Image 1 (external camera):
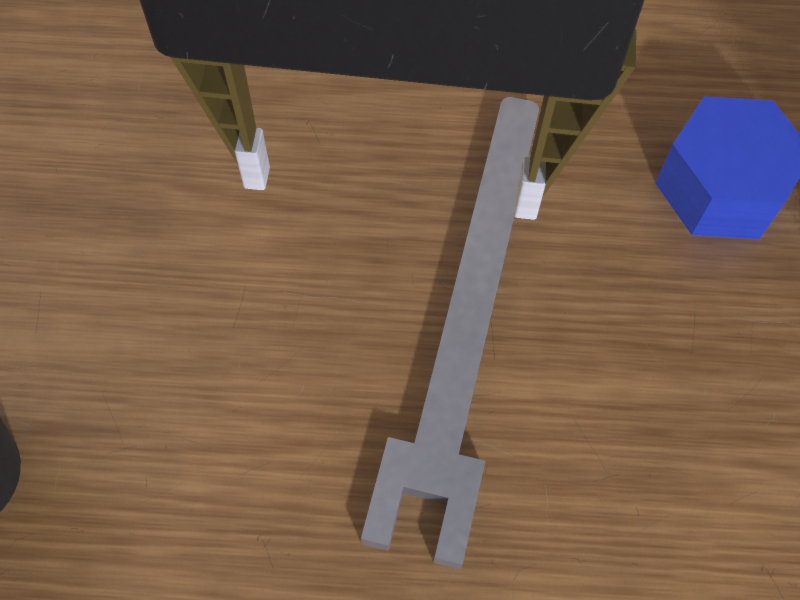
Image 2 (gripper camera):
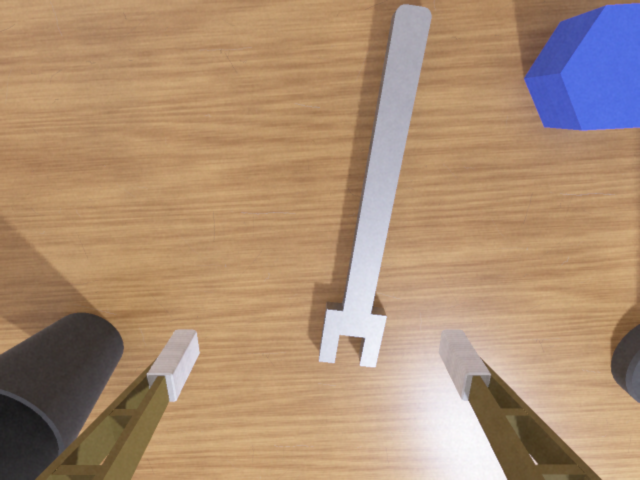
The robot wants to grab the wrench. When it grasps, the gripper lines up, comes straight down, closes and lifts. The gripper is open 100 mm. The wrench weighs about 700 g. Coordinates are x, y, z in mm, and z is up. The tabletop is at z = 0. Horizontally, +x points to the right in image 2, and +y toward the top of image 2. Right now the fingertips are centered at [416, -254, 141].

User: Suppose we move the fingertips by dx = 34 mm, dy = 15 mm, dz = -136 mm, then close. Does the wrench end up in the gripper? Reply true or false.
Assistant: true
